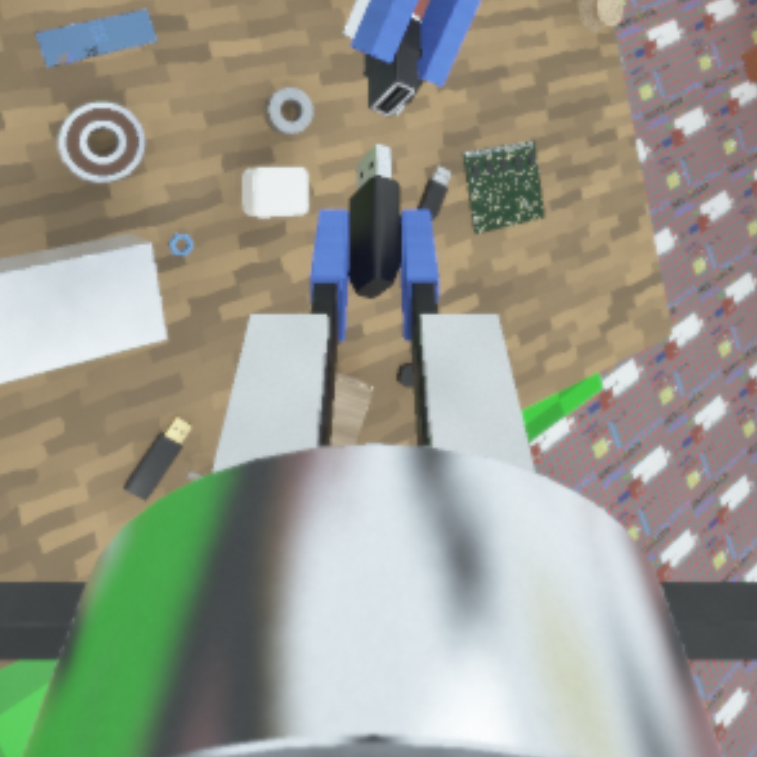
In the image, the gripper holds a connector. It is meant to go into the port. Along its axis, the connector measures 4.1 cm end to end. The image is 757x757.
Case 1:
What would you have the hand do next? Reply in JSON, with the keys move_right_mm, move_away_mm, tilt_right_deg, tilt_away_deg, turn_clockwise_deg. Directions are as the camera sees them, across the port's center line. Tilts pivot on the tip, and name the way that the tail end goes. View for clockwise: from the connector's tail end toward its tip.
{"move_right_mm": 5.9, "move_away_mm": -2.0, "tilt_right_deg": -1, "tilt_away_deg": -1, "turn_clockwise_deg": 3}
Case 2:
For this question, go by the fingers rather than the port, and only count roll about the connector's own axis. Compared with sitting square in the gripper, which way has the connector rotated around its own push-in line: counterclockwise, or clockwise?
It has rotated clockwise, by 30 degrees.
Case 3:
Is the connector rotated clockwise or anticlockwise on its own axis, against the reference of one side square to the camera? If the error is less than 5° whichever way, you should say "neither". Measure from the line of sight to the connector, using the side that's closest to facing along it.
clockwise
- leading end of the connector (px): (373, 156)
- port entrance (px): (392, 99)
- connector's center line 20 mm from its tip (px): (373, 216)
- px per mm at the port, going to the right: 3.3
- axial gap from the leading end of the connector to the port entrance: 19.7 mm
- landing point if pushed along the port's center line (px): (373, 104)
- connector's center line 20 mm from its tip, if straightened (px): (373, 216)
